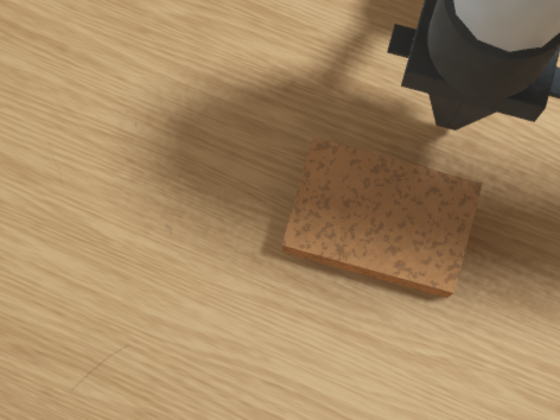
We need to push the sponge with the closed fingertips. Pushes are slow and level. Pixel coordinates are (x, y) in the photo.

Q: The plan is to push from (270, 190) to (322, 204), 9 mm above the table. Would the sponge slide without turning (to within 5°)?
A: Yes.
